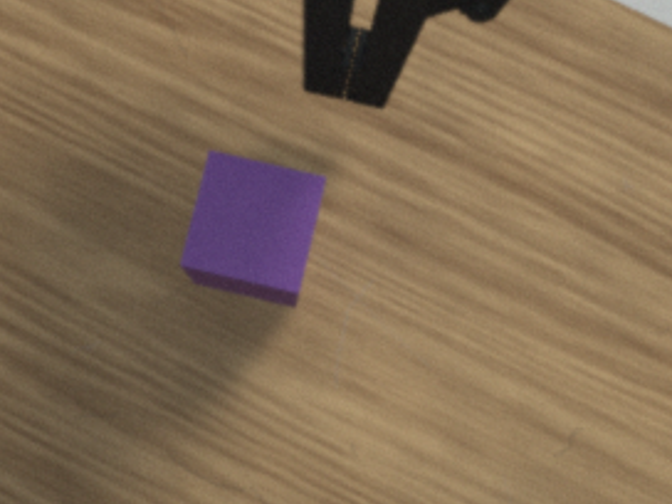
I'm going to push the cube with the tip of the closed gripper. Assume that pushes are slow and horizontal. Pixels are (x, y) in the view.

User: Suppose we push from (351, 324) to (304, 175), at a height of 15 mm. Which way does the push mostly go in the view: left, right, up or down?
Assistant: up

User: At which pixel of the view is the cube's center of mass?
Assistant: (255, 234)

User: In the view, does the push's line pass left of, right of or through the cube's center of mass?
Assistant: Right of it

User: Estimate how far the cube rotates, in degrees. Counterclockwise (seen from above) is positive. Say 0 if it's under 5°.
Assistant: 22
